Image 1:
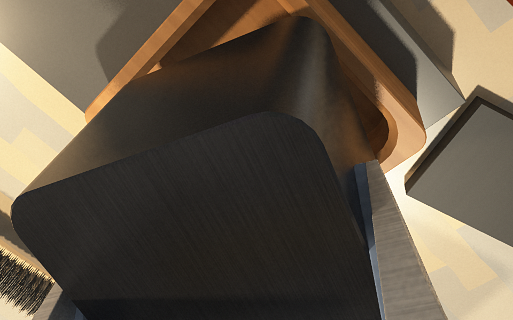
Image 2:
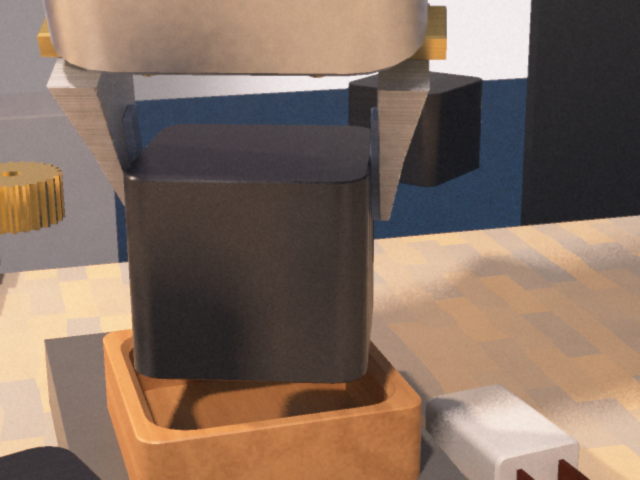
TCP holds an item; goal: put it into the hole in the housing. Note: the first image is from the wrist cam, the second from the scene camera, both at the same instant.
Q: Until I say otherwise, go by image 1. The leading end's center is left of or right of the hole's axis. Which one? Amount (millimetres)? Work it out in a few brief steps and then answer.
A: Leading end at (253, 148), hole at (247, 129)
Gap along the axis ≈ 8.7 mm
Pushed straight in, it lands at (258, 132)
Its miss has a component of 10.9 px right
Scale that way ≈ 3.84 px/mm
Offset = 10.9 / 3.84 = 2.8 mm
Answer: right, 2.8 mm
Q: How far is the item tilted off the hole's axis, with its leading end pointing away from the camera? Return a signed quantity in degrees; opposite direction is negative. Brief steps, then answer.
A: If it were straight, the item would be seen about 31° from end-on
It's seen about 31° from end-on
Its rear end leans 31 - 31 = 0°
Answer: 0
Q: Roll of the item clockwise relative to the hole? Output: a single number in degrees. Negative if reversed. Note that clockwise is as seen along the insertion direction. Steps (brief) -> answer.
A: Across its leading end, its midline runs from (162, 178) to (359, 114)
Matched to the hole, that would run from (185, 204) to (337, 80)
So it's rolled about 21° clockwise
Answer: 21
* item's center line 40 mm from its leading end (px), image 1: (219, 261)
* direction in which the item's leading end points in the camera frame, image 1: [0.15, -0.52, 0.84]
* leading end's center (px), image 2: (260, 336)
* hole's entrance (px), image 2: (252, 365)
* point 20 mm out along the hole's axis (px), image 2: (251, 289)
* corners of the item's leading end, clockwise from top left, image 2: (173, 294), (374, 299), (365, 385), (128, 379)
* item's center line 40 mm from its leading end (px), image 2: (257, 177)
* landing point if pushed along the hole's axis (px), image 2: (261, 368)
